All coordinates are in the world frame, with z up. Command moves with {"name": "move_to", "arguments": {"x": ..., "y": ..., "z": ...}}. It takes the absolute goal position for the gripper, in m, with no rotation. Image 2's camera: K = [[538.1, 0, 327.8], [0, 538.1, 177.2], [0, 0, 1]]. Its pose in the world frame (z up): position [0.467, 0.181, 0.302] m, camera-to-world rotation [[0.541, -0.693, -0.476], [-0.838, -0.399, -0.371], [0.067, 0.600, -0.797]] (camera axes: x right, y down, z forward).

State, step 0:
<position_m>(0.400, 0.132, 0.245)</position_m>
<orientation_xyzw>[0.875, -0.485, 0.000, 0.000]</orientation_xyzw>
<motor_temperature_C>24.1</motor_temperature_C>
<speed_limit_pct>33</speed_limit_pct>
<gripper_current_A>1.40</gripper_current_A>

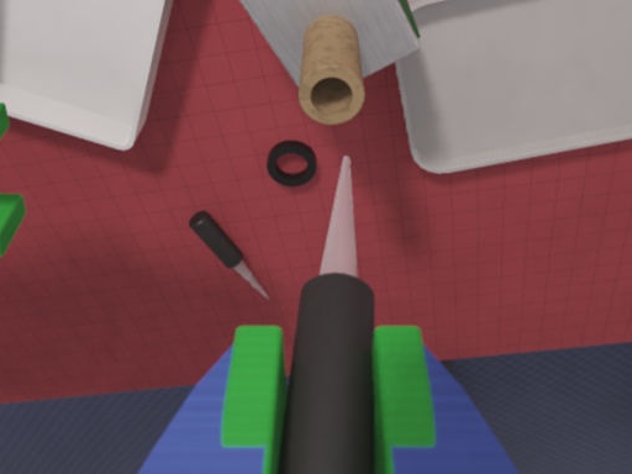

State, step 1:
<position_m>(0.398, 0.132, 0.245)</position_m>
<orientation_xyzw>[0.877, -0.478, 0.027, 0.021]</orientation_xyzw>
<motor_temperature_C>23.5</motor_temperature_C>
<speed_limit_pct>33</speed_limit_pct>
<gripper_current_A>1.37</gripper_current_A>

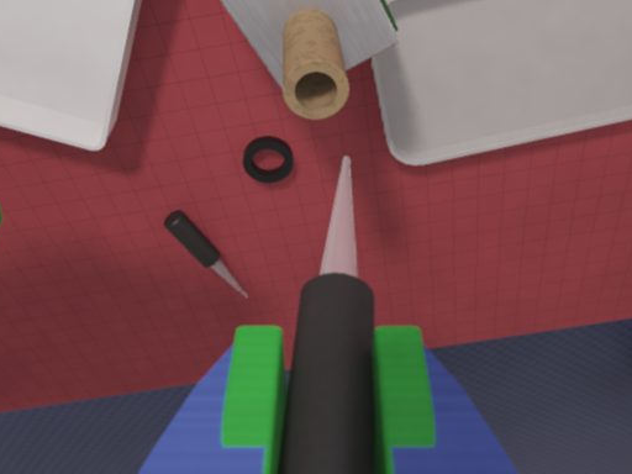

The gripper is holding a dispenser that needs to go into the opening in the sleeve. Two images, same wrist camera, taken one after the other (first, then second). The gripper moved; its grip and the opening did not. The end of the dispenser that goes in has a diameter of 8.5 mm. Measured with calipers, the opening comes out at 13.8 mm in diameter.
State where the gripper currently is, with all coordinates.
(0.398, 0.132, 0.245)
